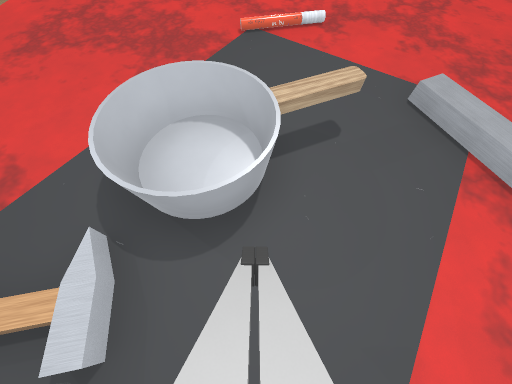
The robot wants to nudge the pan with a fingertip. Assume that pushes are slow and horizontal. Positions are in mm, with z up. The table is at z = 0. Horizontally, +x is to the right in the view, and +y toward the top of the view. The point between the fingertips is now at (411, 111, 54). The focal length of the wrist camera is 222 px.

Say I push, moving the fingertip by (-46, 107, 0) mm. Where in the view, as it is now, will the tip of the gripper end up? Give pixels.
(199, 125)

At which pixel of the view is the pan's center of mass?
(203, 144)

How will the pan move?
It slides along with almost no turn.
